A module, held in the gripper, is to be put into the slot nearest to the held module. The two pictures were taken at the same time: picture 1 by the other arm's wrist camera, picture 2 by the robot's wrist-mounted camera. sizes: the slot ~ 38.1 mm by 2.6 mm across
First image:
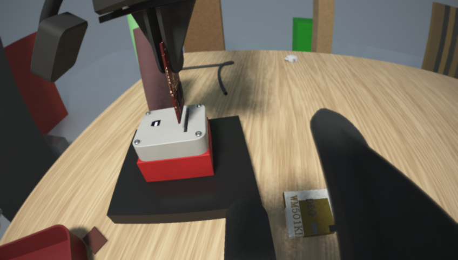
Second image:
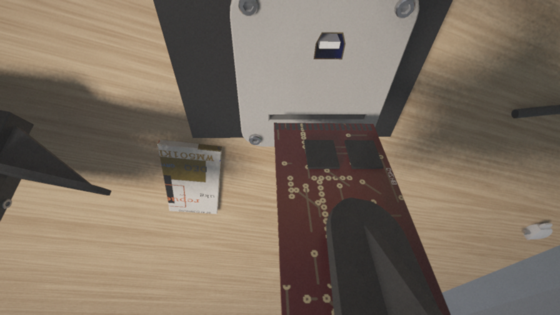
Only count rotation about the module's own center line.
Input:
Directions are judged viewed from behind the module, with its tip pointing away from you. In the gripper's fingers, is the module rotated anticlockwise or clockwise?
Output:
anticlockwise
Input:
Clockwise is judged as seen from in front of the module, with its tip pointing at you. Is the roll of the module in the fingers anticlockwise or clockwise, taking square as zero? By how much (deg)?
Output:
17° clockwise
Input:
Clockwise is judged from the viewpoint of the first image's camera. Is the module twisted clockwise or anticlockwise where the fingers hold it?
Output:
anticlockwise
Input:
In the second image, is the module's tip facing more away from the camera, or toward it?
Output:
away
